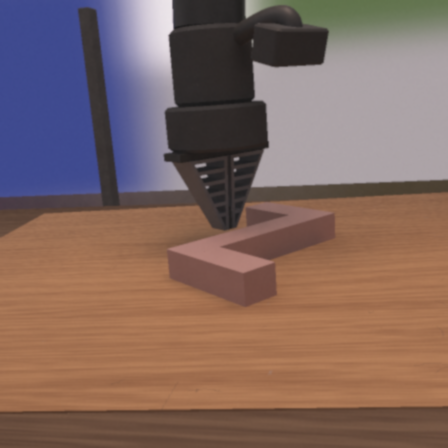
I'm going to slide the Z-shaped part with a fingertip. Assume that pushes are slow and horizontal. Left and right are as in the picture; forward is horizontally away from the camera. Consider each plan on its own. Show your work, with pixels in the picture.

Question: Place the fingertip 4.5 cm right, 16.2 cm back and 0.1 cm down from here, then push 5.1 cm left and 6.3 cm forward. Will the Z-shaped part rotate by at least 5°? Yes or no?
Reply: Center of mass: (258, 243)
Path: (313, 301) to (214, 268)
Looking along the push, its line passes 6.8 cm left of the center of mass.
Pushing on the left turns it clockwise.
Answer: Yes

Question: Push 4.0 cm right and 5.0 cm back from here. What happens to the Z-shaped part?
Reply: Center of mass: (258, 243)
Path: (224, 227) to (282, 240)
The line of the push goes through the center of mass.
That leaves almost no lever to turn it.
Answer: It slides along with almost no turn.

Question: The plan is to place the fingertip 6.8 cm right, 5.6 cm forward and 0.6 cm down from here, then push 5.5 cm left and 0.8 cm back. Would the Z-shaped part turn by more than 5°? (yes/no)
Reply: Center of mass: (258, 243)
Path: (302, 213) to (240, 220)
Looking along the push, its line passes 7.9 cm right of the center of mass.
Pushing on the right turns it counterclockwise.
Answer: yes

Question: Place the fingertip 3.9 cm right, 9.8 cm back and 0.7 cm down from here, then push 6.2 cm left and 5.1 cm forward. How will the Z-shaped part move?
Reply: Center of mass: (258, 243)
Path: (288, 273) to (192, 256)
Looking along the push, its line passes 4.4 cm left of the center of mass.
Pushing on the left turns it clockwise.
Answer: It slides, and turns clockwise by about 25° (seen from above).

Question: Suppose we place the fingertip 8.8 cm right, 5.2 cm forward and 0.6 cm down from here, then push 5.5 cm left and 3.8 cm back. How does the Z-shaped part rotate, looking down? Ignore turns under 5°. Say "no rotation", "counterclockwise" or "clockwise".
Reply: Center of mass: (258, 243)
Path: (325, 213) to (265, 228)
Looking along the push, its line passes 3.1 cm right of the center of mass.
Pushing on the right turns it counterclockwise.
Answer: counterclockwise
